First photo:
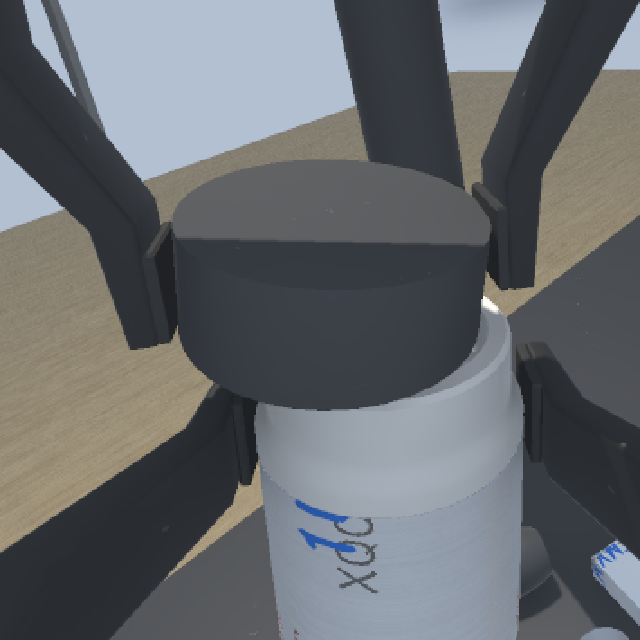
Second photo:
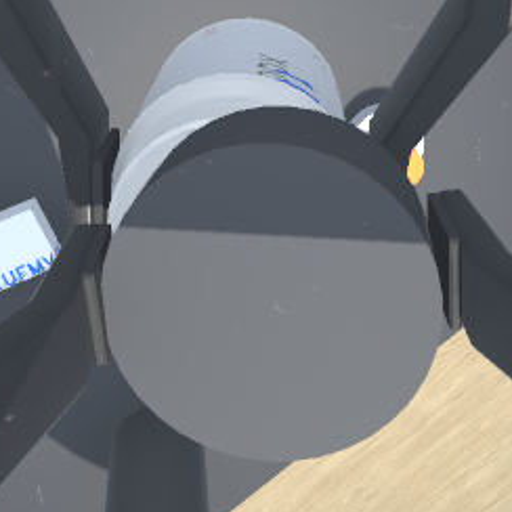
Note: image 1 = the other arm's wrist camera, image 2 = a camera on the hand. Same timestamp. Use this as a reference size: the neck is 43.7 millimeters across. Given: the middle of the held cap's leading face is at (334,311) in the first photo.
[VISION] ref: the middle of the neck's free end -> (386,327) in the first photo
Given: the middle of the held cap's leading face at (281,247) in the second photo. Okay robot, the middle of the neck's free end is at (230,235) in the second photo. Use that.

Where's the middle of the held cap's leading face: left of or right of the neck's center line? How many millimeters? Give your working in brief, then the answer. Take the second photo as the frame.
Leading end at (281,247), neck at (230,235)
Gap along the axis ≈ 3.9 mm
Pushed straight on, it lands at (281,235)
Its miss has a component of 50.5 px right
Scale that way ≈ 5.68 px/mm
Offset = 50.5 / 5.68 = 8.9 mm
Answer: 8.9 mm right
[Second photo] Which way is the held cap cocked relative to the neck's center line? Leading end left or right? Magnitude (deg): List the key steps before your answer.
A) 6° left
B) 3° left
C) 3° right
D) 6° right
Leading end at (281,247)
10 mm back along its center line: (275,276)
If it were straight, that would be at (281,280)
The difference has a component of 6.4 px left
At about 6.32 px/mm, that's 6.4 / 6.32 = 1.0 mm
Its rear end leans asin(1.0 / 10) = 6° that way, so its leading end points right
Answer: D
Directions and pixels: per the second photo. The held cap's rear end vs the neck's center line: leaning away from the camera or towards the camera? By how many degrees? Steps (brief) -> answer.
If it were straight, the held cap would be seen about 30° from end-on
It's seen about 27° from end-on
Its rear end leans 30 - 27 = 3° towards the camera, so its leading end points away from the camera
Answer: 3° towards
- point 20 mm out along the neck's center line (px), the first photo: (381,221)
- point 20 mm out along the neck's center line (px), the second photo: (222,304)
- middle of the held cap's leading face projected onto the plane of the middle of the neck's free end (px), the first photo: (335,331)
